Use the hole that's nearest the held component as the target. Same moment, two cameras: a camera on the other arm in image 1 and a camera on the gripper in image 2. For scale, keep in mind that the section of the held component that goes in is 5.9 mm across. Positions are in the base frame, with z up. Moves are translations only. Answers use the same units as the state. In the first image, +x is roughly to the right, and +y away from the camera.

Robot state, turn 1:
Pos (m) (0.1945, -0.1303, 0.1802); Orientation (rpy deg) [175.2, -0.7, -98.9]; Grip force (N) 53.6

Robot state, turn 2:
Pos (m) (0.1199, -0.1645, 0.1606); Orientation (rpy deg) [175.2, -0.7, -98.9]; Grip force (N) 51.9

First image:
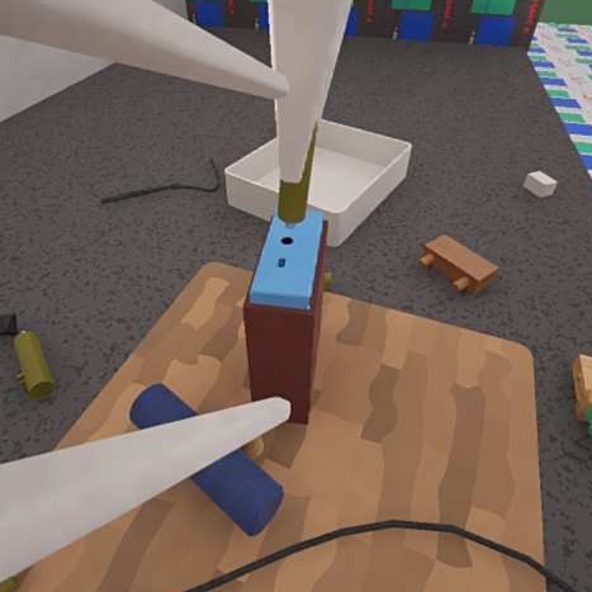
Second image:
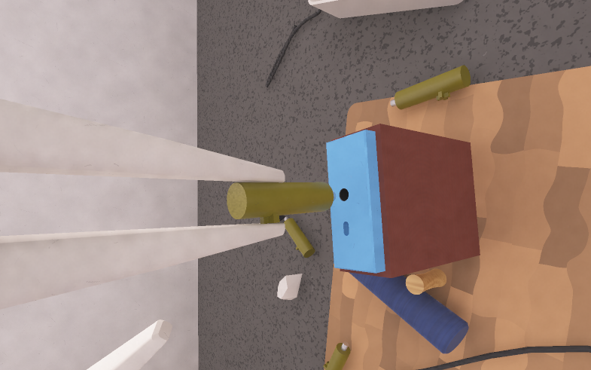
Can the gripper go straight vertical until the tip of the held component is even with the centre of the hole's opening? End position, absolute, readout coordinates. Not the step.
(0.1199, -0.1645, 0.1494)
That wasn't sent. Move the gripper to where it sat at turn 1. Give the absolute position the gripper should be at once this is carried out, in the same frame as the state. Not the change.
(0.1945, -0.1303, 0.1802)
